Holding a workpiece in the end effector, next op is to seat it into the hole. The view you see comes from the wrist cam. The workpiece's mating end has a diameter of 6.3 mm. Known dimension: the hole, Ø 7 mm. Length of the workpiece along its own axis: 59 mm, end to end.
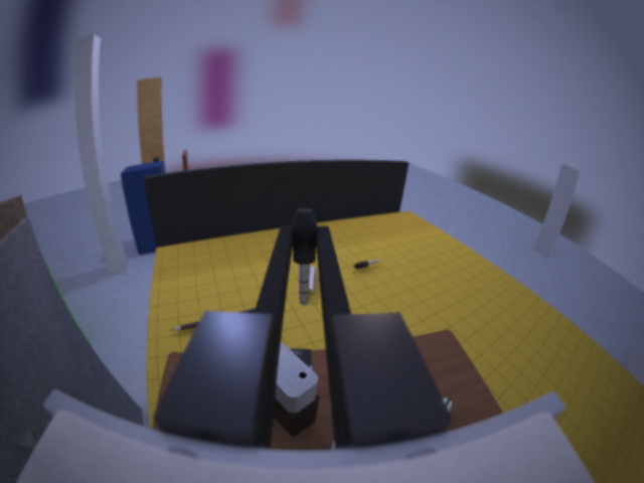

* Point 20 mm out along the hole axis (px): x=303, y=362
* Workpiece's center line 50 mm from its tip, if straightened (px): x=308, y=232
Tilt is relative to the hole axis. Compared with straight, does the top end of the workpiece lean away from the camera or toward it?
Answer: away
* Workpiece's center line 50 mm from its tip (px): x=304, y=226
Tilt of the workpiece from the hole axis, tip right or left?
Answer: Right
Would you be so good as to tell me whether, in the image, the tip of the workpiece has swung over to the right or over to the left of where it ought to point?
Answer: It has swung 2° over to the right.
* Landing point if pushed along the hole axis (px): x=301, y=372
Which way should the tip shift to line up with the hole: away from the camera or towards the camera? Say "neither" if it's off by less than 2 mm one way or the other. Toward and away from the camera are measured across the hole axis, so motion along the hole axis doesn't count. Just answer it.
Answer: Towards
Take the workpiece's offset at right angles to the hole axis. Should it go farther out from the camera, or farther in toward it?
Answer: Farther in toward the camera, 3 mm.
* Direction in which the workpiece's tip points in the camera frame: [-0.03, 0.94, 0.35]
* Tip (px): x=304, y=303
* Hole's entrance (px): x=302, y=375
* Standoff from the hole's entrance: 81 mm
